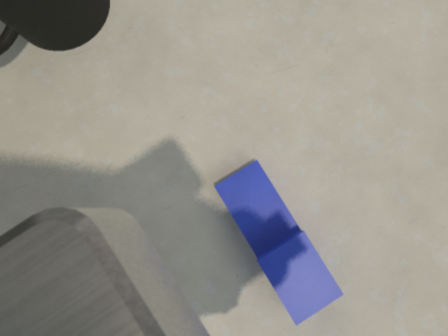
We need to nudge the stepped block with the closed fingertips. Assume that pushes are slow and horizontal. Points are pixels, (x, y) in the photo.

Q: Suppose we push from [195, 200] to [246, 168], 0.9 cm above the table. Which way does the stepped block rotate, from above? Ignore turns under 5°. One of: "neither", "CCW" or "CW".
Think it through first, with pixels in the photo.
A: In the photo, it goes mostly right.
The center of mass is at [282, 249].
The push's line passes above the center of mass.
Pushing right, above the center of mass, turns it clockwise.
Answer: CW
